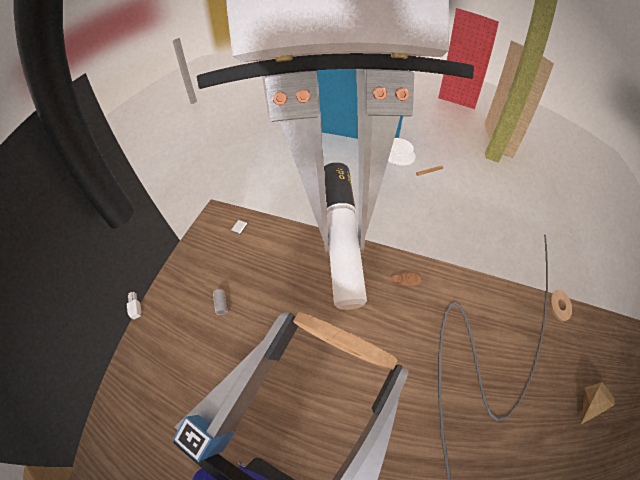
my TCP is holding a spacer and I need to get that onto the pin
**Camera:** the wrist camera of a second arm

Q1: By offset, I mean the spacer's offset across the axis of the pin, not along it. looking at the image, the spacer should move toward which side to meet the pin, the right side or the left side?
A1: the right side
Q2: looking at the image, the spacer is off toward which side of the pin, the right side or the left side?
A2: the left side
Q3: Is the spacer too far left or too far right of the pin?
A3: left
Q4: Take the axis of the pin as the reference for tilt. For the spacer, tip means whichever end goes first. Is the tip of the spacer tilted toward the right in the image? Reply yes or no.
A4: yes
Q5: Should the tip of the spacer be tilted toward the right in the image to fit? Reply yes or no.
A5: no
